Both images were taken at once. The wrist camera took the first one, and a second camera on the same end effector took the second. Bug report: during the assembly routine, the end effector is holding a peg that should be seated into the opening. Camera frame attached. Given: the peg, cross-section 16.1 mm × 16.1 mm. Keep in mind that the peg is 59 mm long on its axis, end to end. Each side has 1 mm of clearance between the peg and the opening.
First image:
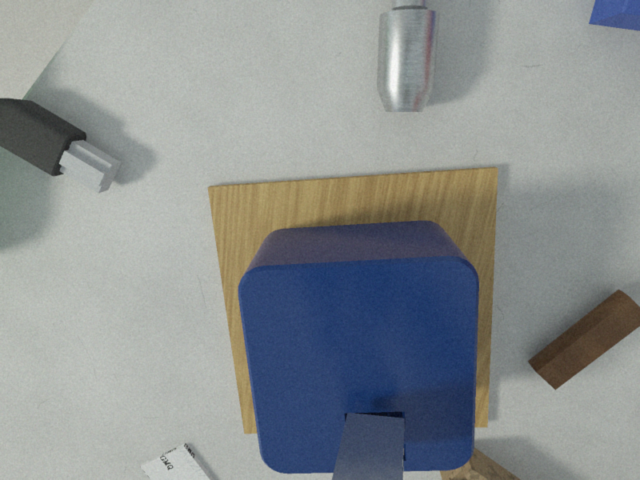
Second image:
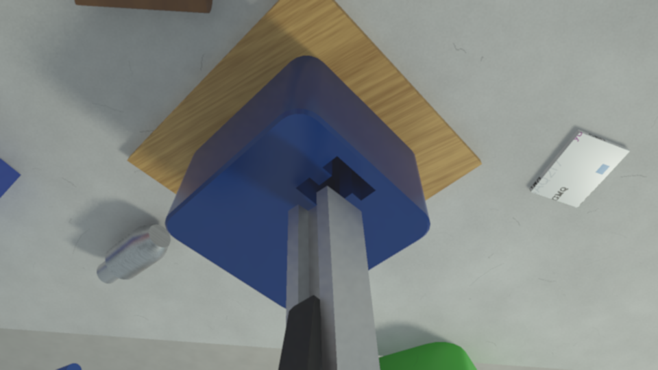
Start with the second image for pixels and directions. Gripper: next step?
Tilt the peg's tail end 3.5° left and 8.6° towards the camera, pivoting on its tip. Twist it 2.2° counterclockwise, as seen from its tail end. Shift the peg 3.3 mm right and 3.5 mm towards the camera. Then guide it straight in.
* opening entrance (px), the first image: [375, 437]
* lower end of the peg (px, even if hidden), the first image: [375, 438]
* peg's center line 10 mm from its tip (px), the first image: [372, 463]
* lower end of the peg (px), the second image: [325, 209]
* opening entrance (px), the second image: [335, 189]
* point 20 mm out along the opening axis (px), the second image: [335, 232]
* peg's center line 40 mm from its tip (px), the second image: [330, 329]
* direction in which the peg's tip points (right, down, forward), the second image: [-0.04, -0.72, 0.69]
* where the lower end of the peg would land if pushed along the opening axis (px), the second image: [325, 197]
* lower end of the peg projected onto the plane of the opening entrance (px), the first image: [374, 424]
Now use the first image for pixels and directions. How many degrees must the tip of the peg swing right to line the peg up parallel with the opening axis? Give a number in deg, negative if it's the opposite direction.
-8.4
